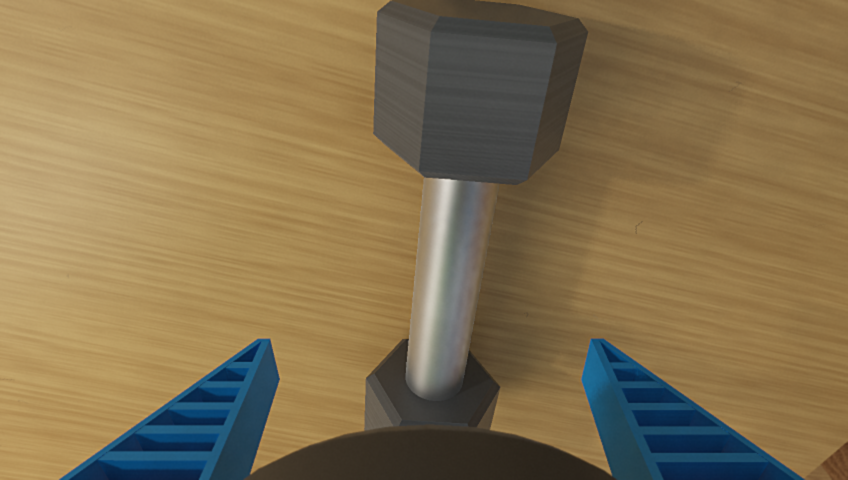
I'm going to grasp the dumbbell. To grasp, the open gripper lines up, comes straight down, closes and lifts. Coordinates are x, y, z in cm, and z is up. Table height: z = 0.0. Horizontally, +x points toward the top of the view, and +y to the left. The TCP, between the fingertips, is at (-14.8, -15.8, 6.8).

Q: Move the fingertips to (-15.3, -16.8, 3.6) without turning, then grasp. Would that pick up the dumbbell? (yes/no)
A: no
